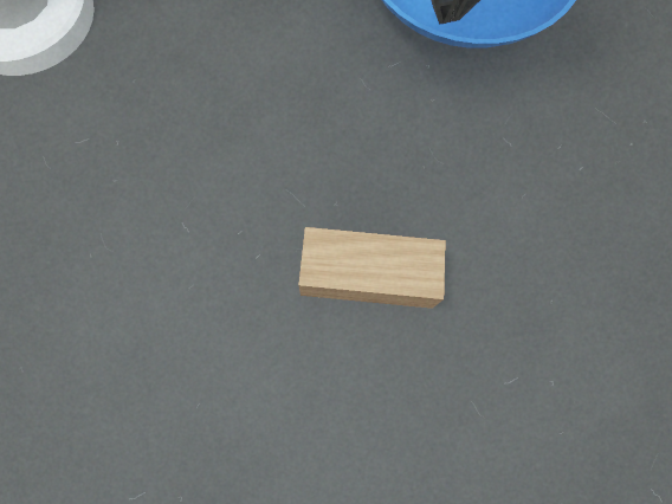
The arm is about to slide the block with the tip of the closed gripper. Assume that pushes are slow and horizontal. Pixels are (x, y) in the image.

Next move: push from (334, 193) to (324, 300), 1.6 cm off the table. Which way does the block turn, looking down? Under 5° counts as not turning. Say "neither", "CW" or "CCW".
CCW
